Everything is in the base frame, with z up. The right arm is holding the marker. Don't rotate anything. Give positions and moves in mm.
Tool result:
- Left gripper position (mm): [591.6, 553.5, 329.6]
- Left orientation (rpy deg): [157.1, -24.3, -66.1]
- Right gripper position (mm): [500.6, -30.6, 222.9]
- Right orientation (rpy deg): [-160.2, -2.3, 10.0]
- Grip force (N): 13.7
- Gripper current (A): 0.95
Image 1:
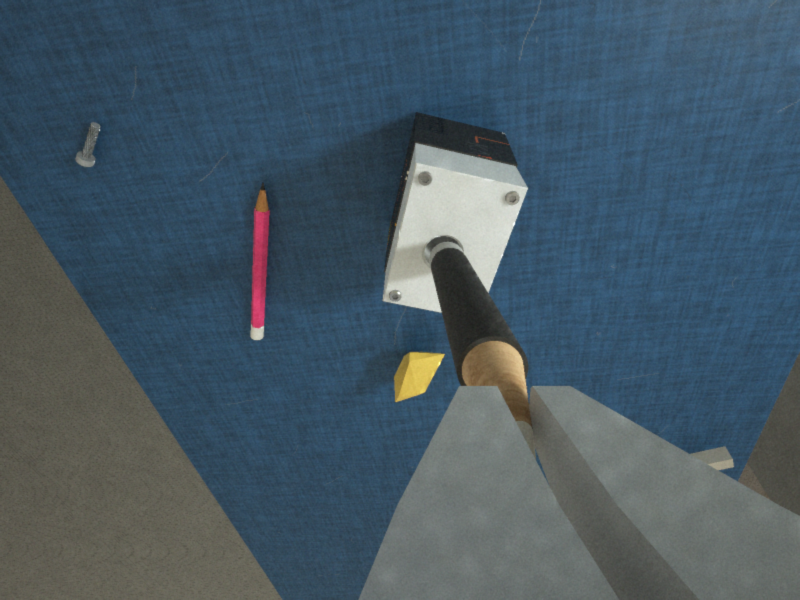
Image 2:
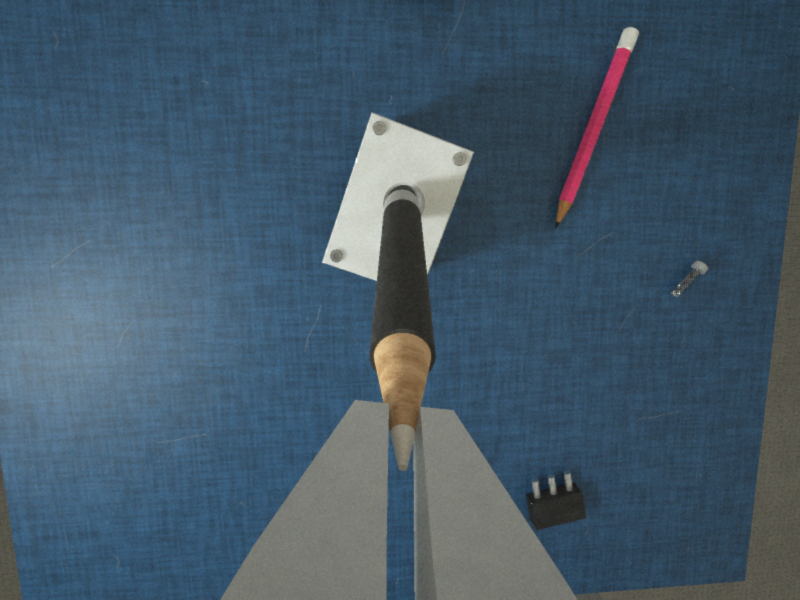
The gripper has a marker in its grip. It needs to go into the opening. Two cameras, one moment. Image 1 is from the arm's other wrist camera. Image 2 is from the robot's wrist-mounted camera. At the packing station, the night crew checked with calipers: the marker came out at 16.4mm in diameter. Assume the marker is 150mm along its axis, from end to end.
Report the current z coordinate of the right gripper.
222.9

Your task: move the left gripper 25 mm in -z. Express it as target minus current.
[0.0, 0.0, -25.0]
